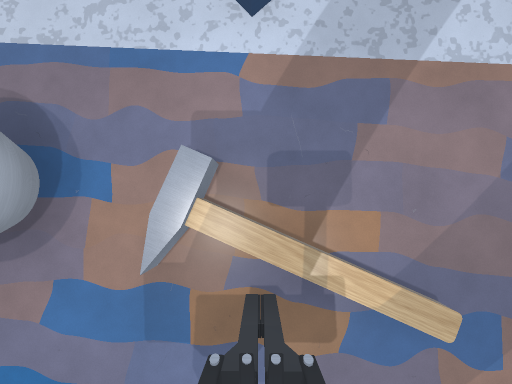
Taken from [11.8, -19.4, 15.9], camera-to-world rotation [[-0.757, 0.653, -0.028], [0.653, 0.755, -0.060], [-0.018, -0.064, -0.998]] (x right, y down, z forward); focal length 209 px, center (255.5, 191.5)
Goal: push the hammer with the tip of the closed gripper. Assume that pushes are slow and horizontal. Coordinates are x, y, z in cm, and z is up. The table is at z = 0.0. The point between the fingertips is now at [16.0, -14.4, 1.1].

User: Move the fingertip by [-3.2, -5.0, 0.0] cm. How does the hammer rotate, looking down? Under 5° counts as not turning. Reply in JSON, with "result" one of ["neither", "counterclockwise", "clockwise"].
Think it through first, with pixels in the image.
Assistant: The push goes from [260, 300] to [248, 214].
In the image, it goes mostly up.
The center of mass is at [197, 208].
The push's line passes right of the center of mass.
Pushing up, right of the center of mass, turns it counterclockwise.
Answer: {"result": "counterclockwise"}
